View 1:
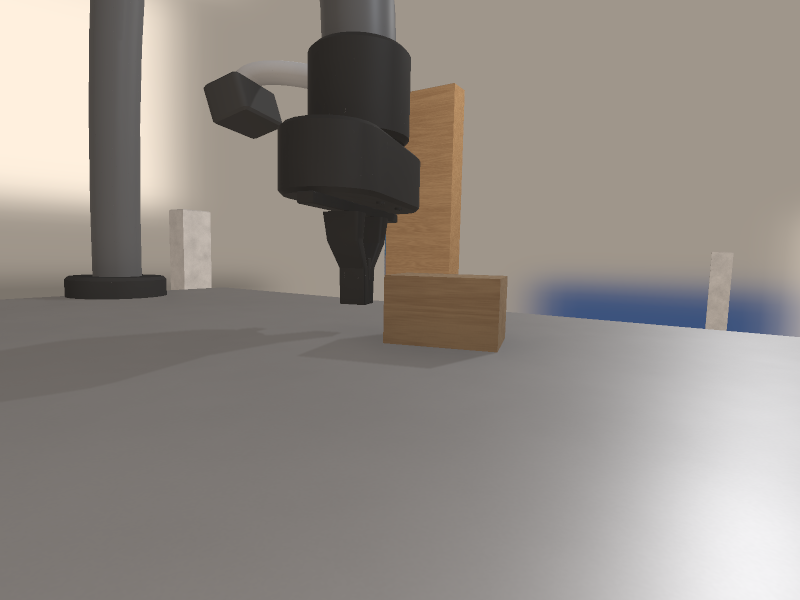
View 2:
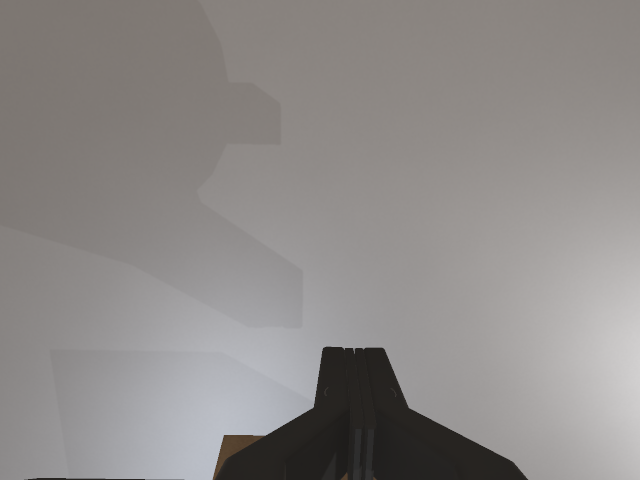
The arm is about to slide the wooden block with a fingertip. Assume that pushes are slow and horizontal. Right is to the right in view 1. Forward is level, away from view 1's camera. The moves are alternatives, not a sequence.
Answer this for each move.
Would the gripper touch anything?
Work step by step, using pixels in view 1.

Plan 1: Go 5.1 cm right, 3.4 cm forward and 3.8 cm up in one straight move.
Path of the gripper's tip: [356, 303] to [435, 244]
Height above the table: 1.7 cm to 5.5 cm
Nothing is in the way.
Answer: No

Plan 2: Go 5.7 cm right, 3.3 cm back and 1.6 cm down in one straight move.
Path of the gripper's tip: [356, 303] to [452, 339]
Height above the table: 1.7 cm to 0.1 cm
After 2.3 cm, a finger hits the wooden block at [400, 314].
Answer: Yes

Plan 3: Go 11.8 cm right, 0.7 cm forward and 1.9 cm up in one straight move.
Path of the gripper's tip: [356, 303] to [543, 276]
Height above the table: 1.7 cm to 3.6 cm
After 2.4 cm, a finger hits the wooden block at [404, 272].
Answer: Yes

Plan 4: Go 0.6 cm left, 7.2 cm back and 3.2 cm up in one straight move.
Path of the gripper's tip: [356, 303] to [331, 251]
Height above the table: 1.7 cm to 4.9 cm
Nothing is in the way.
Answer: No

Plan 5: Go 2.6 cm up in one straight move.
Path of the gripper's tip: [356, 303] to [357, 261]
Height above the table: 1.7 cm to 4.3 cm
Nothing is in the way.
Answer: No
